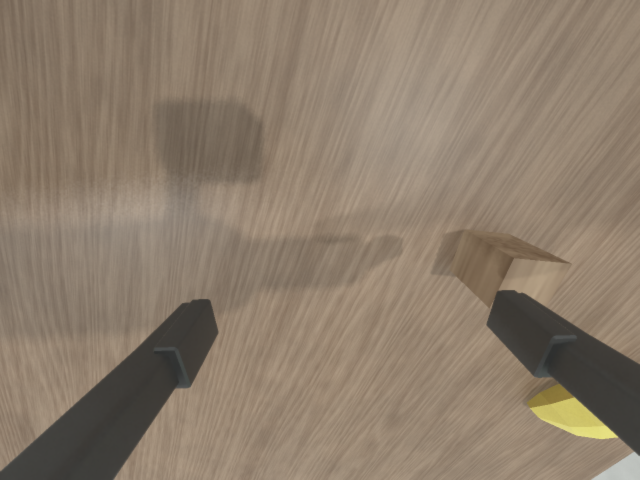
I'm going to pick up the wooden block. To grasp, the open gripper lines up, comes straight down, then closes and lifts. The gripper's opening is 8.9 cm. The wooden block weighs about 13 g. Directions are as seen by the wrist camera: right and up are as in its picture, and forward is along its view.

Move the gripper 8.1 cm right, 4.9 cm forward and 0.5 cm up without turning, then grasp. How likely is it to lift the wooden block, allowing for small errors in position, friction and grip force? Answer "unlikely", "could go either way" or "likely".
likely

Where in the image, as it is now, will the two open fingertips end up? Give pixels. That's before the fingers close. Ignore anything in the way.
[407, 277] and [573, 272]

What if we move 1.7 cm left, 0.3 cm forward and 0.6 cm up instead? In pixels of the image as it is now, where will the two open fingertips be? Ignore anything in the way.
[167, 297] and [432, 289]

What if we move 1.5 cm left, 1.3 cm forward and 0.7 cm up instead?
[190, 287] and [424, 280]

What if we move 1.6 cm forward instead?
[233, 301] and [459, 294]

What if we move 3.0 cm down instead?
[215, 407] and [490, 399]

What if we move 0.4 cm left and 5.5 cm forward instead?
[252, 284] and [412, 279]

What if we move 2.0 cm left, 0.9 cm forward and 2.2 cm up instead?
[172, 246] and [416, 238]

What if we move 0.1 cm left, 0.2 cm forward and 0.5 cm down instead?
[216, 329] and [483, 321]

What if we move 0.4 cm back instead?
[209, 320] and [499, 311]
